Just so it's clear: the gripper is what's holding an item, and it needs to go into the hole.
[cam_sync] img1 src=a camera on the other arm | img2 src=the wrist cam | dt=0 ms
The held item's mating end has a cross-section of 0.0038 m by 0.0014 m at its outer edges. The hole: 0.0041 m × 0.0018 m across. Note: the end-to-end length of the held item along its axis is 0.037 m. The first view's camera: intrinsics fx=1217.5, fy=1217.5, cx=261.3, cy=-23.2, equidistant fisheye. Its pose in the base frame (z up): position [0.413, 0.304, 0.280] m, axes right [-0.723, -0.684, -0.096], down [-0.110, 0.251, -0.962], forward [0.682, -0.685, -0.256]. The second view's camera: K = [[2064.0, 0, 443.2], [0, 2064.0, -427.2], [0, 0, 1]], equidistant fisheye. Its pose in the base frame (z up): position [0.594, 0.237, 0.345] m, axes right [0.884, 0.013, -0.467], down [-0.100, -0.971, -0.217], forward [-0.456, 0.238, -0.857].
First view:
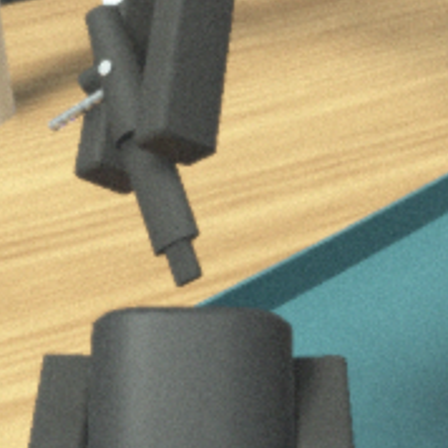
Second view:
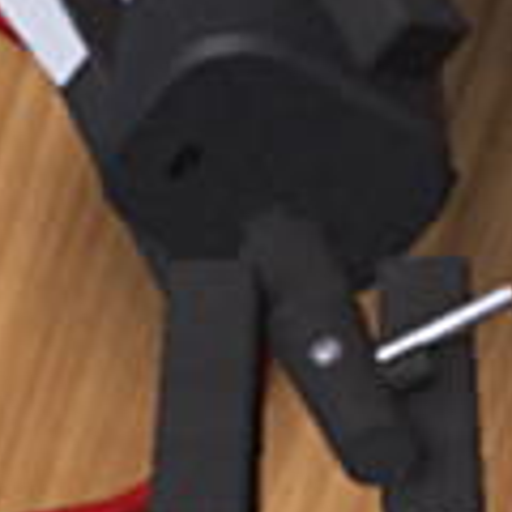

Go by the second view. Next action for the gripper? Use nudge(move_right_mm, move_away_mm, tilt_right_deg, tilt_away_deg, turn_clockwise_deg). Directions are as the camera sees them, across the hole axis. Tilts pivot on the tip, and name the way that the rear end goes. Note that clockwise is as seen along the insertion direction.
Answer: nudge(-6.4, -0.7, -10, 16, -33)

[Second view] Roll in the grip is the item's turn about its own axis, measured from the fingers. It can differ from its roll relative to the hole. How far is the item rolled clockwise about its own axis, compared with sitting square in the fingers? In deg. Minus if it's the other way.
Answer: -22.0
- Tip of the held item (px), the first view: (189, 281)
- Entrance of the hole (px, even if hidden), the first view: (211, 317)
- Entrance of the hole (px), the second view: (185, 162)
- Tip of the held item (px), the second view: (266, 219)
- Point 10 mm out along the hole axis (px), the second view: (178, 241)
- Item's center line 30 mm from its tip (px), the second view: (351, 400)
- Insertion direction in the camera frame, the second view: [-0.05, -0.34, 0.94]
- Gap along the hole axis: 5.8 mm
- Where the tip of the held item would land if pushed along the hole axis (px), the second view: (267, 174)
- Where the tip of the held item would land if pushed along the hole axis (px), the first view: (189, 329)

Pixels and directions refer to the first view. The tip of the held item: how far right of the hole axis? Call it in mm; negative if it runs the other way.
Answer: -2.5

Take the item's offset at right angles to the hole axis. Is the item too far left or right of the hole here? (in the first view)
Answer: left
